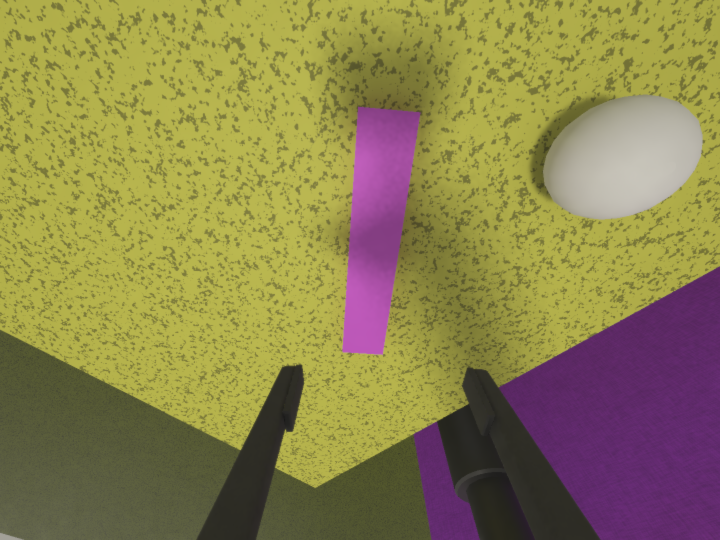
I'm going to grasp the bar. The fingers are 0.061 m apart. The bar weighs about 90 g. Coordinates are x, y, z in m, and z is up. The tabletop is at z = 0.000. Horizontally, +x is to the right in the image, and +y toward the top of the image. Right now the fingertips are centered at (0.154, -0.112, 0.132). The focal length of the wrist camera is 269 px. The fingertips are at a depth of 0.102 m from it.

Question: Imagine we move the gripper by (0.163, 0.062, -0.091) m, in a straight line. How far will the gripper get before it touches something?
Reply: About 0.173 m

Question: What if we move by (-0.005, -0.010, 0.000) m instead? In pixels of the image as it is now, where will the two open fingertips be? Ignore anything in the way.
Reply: (294, 390) and (447, 393)

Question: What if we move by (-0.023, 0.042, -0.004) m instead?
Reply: (222, 269) and (410, 272)

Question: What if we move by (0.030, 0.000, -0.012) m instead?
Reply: (380, 350) and (525, 353)

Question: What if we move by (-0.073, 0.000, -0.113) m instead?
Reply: (236, 253) and (317, 255)

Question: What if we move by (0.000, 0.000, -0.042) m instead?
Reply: (319, 309) and (436, 311)

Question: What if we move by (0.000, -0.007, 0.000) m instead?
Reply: (305, 385) and (460, 388)

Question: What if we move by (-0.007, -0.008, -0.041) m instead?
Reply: (307, 321) and (422, 324)

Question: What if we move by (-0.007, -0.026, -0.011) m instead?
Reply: (298, 394) and (431, 397)
